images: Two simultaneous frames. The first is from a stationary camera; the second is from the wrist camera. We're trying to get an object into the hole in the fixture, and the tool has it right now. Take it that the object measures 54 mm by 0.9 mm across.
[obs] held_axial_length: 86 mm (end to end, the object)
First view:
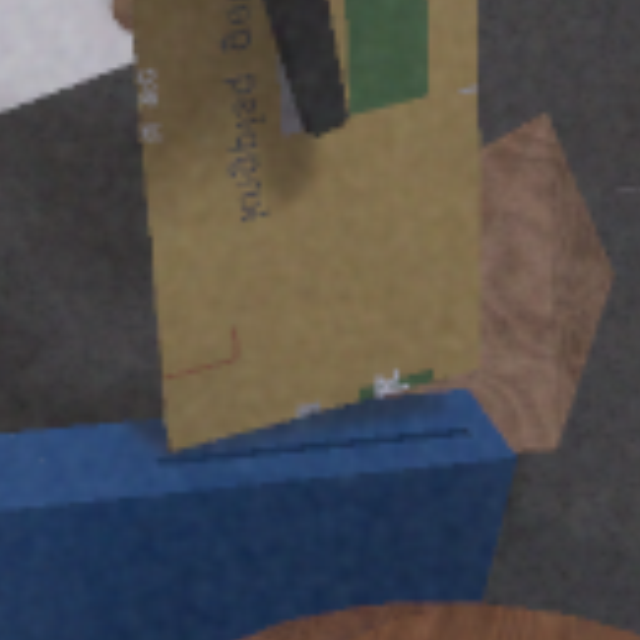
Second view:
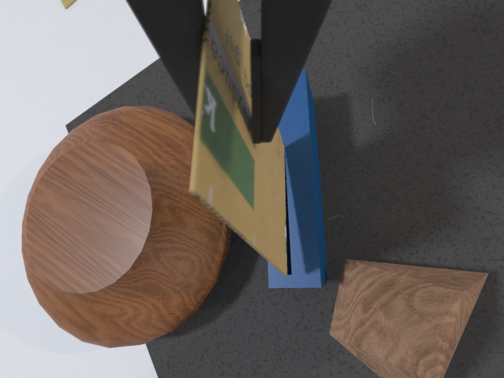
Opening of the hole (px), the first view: [315, 446]
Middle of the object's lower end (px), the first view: [324, 409]
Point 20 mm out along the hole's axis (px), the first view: [335, 343]
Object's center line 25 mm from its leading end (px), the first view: [318, 279]
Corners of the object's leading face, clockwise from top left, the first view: [176, 447], [470, 369], [472, 371], [178, 450]
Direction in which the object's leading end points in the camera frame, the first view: [0.15, 0.74, 0.65]
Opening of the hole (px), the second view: [285, 206]
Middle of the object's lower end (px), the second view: [284, 206]
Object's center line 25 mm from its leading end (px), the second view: [273, 181]
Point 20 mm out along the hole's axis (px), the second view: [274, 199]
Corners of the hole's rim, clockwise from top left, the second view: [279, 144], [284, 143], [291, 274], [286, 274]
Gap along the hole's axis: 7 mm
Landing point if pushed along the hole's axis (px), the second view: [287, 208]
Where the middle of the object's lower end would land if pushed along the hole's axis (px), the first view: [318, 443]
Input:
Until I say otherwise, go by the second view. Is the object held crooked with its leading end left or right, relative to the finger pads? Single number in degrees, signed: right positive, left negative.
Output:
13
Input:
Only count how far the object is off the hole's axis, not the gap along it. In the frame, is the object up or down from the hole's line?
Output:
It's down from the line in the frame.
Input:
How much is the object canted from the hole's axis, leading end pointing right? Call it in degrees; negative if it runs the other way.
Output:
-2
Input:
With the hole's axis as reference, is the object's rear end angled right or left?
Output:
Right
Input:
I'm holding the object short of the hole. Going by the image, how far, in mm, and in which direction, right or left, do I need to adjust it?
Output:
1 mm, left
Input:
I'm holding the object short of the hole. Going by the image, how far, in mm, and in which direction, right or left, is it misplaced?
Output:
1 mm, right
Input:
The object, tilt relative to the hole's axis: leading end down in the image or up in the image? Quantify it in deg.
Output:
11° down
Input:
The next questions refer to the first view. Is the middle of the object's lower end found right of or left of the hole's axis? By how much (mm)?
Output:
0 mm
